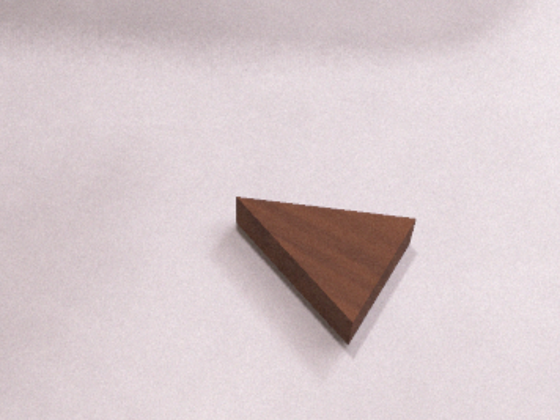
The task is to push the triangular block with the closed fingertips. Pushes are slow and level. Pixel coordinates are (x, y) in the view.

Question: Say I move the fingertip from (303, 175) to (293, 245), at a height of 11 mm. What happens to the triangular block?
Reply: It slides, and turns counterclockwise by about 30° (seen from above).
